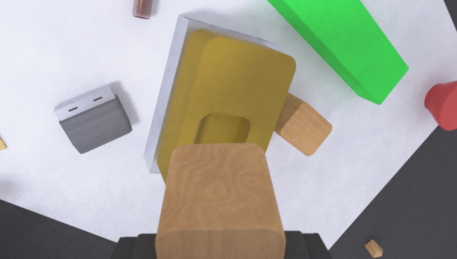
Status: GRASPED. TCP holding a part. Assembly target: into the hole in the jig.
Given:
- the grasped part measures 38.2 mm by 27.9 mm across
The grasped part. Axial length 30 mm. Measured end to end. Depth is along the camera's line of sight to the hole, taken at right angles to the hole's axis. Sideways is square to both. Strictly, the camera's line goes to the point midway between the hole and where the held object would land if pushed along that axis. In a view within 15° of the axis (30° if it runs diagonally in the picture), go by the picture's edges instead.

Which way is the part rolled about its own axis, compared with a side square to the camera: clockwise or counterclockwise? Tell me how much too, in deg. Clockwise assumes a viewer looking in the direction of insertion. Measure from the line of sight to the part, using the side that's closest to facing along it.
1 degree clockwise

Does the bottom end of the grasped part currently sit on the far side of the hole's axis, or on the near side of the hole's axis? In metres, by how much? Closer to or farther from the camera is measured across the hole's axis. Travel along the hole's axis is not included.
0.0340 m to the near side

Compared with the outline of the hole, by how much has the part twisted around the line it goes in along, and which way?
Anticlockwise, 19°.

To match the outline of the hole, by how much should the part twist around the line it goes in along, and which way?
Clockwise, 19°.

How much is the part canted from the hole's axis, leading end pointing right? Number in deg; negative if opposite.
21

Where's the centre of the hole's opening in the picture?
(220, 151)

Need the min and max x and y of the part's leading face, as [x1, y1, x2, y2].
[171, 143, 264, 234]

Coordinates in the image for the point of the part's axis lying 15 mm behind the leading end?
(219, 231)

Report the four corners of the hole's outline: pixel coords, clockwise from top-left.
(205, 112), (255, 120), (233, 184), (184, 182)

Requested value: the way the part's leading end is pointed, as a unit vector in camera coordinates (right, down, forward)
[-0.02, -0.47, 0.88]

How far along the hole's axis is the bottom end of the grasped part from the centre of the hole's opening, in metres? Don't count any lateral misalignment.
0.0611 m

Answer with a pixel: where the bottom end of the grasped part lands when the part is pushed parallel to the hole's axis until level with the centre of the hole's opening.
(171, 116)

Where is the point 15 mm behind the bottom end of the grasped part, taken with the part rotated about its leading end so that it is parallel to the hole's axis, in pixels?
(238, 224)
